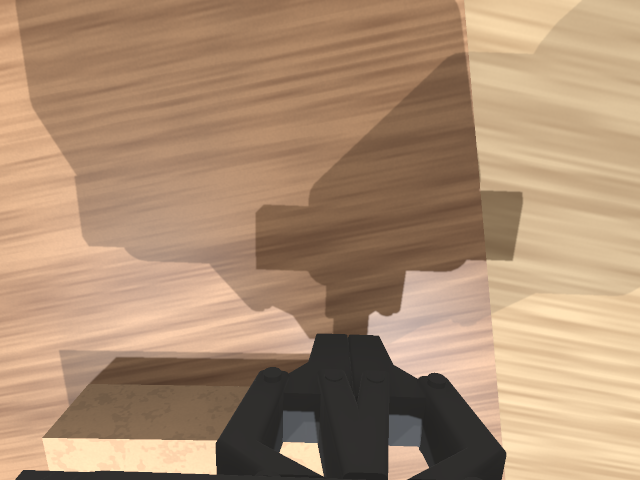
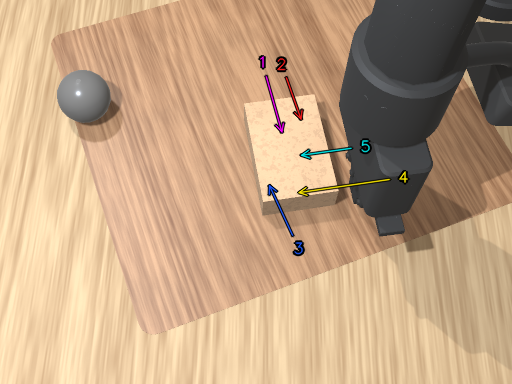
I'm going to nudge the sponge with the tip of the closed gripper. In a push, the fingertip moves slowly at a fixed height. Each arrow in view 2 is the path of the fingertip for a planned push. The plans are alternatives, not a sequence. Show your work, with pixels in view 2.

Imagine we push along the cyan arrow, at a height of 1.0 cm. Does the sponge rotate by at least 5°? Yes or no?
Center of mass: [288, 153]
Path: [351, 148] to [301, 155]
Looking along the push, its line passes 0.1 cm left of the center of mass.
That leaves almost no lever to turn it.
Answer: No

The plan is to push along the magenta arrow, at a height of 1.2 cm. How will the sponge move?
Center of mass: [288, 153]
Path: [266, 76] to [281, 131]
Looking along the push, its line passes 0.1 cm right of the center of mass.
That leaves almost no lever to turn it.
Answer: It slides along with almost no turn.
